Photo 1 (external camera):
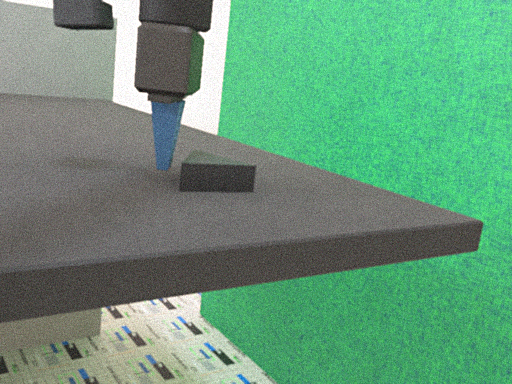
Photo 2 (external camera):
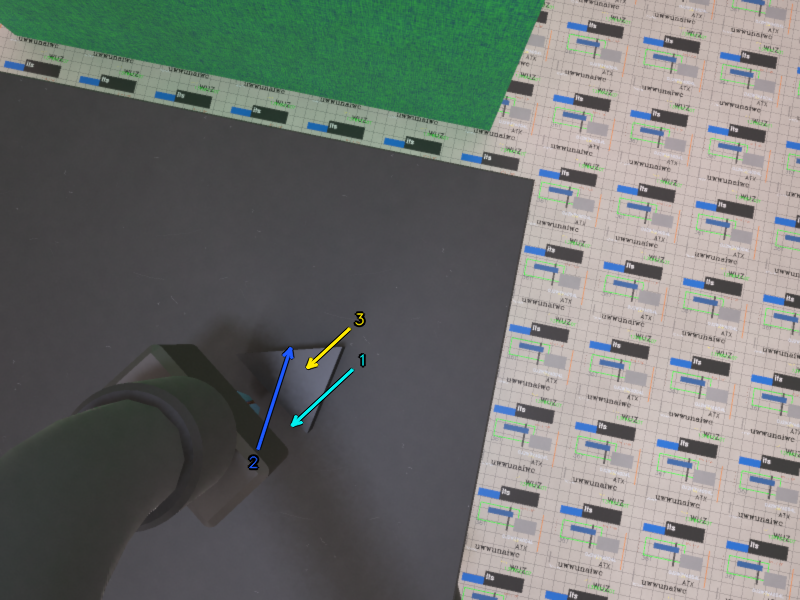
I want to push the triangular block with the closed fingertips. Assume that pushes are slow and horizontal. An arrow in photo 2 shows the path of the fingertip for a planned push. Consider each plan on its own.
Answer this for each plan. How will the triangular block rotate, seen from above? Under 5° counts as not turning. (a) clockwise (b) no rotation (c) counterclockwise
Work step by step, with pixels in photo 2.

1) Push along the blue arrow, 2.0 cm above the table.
Center of mass: [297, 376]
Path: [258, 448] to [290, 348]
Looking along the push, its line passes 1.1 cm left of the center of mass.
Pushing on the left turns it clockwise.
Answer: a

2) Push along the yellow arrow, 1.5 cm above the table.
Center of mass: [297, 376]
Path: [349, 328] to [307, 367]
The line of the push goes through the center of mass.
The fingertip meets that side 51° from head-on, so it slides along it, and the force ends up left of the center of mass.
That turns it clockwise.
Answer: a
